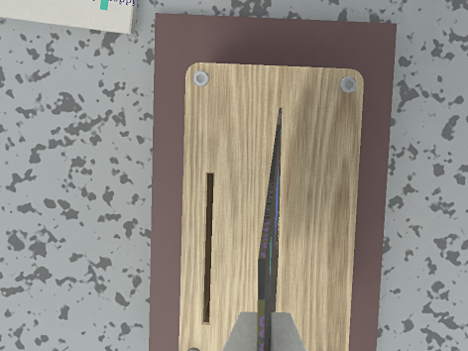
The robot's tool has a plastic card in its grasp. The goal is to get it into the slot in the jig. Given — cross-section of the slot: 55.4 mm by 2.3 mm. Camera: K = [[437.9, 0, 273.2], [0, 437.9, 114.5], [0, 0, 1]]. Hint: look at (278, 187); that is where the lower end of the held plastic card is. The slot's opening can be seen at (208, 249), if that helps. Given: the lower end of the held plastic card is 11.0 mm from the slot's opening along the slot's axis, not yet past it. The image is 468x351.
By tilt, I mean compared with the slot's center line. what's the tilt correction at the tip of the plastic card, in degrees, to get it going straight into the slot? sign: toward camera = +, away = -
-9°
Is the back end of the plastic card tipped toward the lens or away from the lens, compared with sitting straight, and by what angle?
Away from the lens, 9°
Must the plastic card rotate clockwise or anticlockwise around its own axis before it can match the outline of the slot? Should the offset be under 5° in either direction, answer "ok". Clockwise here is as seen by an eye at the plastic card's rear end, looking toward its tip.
ok
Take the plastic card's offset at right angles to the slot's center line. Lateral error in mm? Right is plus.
19.5 mm
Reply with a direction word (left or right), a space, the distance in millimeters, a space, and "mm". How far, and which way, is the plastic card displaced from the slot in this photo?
right 19.5 mm
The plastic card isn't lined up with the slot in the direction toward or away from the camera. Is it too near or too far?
Too near
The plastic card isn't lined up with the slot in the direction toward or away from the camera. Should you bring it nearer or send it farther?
Farther
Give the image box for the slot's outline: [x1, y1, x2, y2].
[202, 173, 213, 323]
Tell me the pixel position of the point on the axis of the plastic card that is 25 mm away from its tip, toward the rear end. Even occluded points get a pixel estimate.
(275, 223)
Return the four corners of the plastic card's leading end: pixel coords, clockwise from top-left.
(279, 111), (281, 111), (278, 257), (275, 257)
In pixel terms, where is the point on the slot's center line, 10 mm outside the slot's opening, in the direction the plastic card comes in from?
(203, 260)
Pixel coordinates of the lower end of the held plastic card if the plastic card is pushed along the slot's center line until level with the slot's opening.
(278, 179)
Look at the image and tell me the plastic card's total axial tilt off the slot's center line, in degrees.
9
